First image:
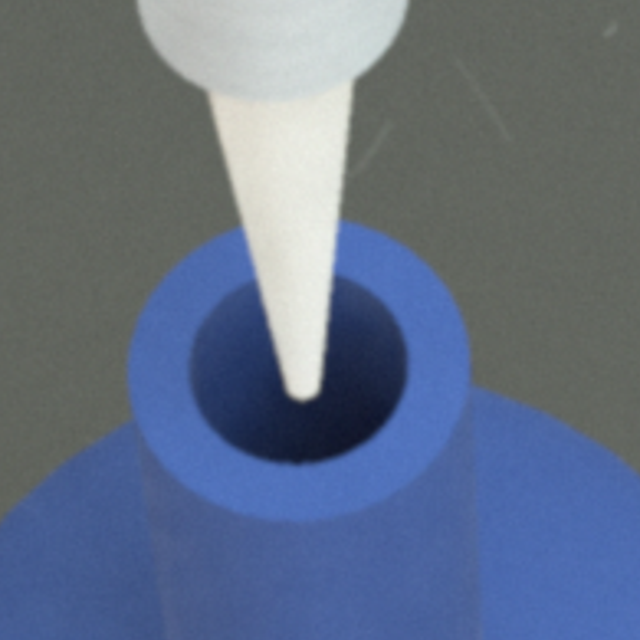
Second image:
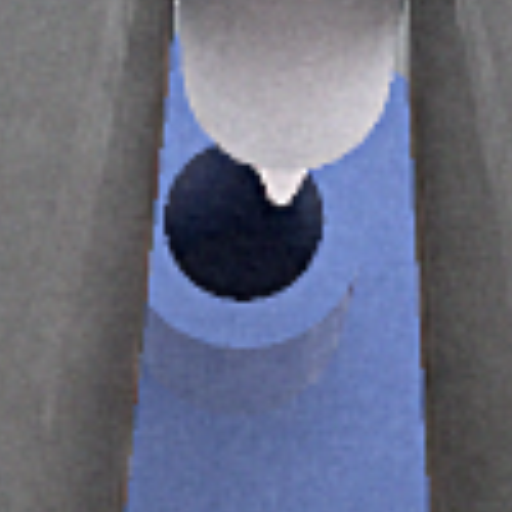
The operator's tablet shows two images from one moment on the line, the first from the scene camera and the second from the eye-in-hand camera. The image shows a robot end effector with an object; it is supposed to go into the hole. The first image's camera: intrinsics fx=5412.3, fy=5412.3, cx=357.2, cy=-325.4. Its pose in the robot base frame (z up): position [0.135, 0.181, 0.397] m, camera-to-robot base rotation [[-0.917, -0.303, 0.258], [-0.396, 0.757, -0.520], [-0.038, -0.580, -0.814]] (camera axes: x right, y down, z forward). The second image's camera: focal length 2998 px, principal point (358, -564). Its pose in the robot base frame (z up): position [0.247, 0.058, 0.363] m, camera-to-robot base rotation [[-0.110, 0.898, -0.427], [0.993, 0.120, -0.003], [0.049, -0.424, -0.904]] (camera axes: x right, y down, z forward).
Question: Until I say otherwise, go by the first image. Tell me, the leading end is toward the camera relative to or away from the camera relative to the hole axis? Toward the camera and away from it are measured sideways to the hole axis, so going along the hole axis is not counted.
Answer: toward

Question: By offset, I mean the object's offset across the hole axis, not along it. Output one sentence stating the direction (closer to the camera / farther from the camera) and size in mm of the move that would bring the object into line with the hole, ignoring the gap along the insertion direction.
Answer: Move it 3.0 mm farther from the camera.

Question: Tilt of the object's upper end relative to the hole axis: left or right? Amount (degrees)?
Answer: 1° right
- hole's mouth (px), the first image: (298, 366)
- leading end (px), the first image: (302, 384)
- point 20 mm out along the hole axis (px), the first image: (280, 183)
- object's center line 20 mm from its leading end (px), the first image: (288, 194)
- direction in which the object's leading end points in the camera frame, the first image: [0.03, 0.59, 0.81]
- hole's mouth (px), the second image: (243, 219)
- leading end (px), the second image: (281, 193)
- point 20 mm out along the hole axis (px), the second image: (247, 165)
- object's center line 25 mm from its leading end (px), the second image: (284, 118)
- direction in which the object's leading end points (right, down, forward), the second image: [-0.03, 0.43, 0.90]
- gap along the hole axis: 3.5 mm
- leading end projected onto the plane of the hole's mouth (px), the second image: (280, 202)
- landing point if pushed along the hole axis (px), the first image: (305, 414)

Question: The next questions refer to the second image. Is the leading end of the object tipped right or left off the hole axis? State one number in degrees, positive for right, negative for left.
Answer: +1
